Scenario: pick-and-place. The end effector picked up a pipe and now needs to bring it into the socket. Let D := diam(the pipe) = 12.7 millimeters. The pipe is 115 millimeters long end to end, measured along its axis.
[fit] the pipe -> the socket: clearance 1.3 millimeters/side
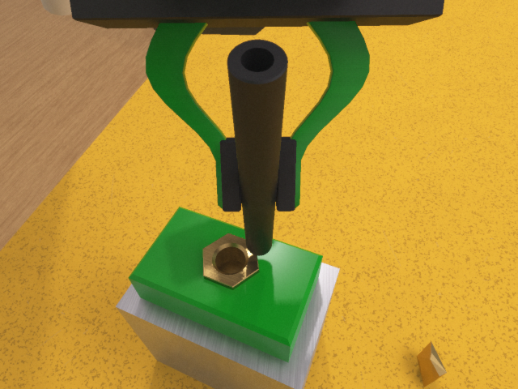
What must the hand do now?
Tilt the pipe's back end 14° away from the camera, pivoting on its tip. Move the pipe 14.9 mm left and 1.7 mm toward the camera. Then slide it straight in.
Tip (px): (259, 243)
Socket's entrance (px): (230, 258)
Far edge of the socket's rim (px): (229, 245)
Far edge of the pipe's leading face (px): (257, 231)
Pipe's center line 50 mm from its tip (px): (258, 198)
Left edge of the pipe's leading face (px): (246, 244)
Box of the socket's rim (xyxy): [214, 245, 245, 272]
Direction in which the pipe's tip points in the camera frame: [0.01, 0.45, 0.89]
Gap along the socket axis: 8.2 mm
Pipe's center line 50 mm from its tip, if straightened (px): (255, 171)
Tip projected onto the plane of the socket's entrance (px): (259, 252)
